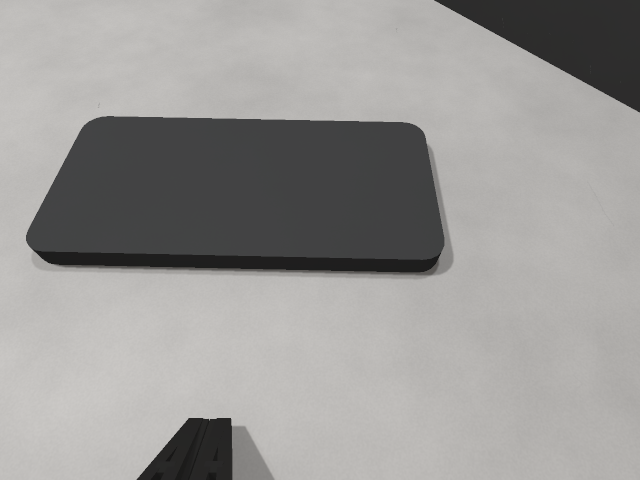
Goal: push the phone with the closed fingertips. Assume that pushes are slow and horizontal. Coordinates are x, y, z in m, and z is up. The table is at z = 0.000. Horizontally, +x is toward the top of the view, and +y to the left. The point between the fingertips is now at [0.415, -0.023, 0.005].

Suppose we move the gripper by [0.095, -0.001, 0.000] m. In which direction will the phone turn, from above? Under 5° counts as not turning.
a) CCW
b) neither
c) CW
b

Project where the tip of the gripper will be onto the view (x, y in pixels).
[247, 182]

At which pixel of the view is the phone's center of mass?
[246, 186]

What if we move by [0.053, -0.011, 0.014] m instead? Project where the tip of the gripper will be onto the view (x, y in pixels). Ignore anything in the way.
[257, 246]

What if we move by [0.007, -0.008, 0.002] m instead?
[238, 398]

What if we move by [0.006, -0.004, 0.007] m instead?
[223, 395]

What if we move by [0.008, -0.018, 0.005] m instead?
[271, 392]
